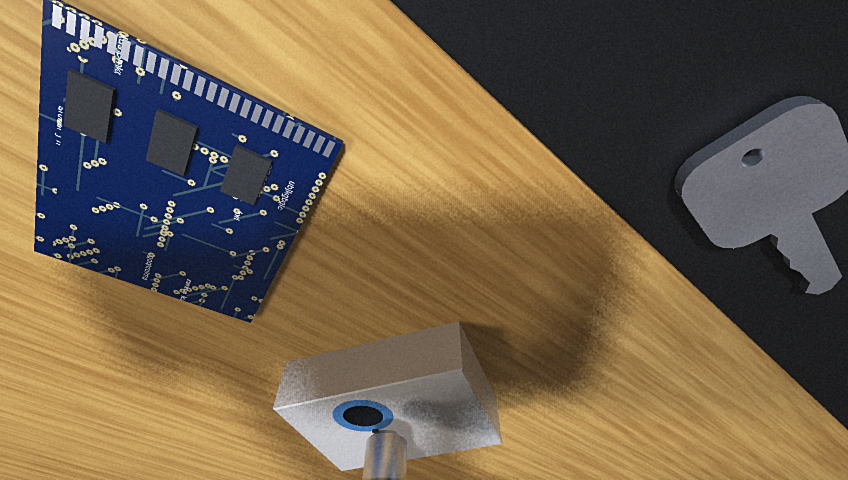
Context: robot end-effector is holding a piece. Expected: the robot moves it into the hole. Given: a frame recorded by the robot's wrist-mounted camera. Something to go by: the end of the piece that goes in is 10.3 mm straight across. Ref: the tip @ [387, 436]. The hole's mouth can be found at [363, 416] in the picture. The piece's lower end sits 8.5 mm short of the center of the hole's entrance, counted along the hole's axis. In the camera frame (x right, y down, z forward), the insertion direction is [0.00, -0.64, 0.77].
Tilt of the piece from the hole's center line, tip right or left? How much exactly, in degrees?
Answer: 0 degrees
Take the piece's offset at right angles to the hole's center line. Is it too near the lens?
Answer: Yes
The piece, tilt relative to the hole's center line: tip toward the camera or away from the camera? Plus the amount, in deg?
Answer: 0 degrees
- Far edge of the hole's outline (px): [362, 426]
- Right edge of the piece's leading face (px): [401, 437]
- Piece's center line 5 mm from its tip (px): [385, 456]
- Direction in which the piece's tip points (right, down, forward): [0.00, -0.64, 0.77]
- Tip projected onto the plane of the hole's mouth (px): [389, 405]
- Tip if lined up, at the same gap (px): [359, 446]
